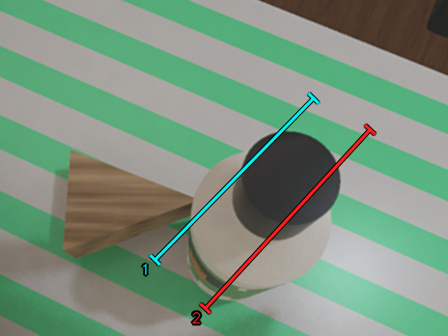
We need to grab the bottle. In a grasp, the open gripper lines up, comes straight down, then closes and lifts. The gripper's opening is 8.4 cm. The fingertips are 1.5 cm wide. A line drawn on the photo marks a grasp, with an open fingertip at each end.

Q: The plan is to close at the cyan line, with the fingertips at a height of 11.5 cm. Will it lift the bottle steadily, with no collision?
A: No.
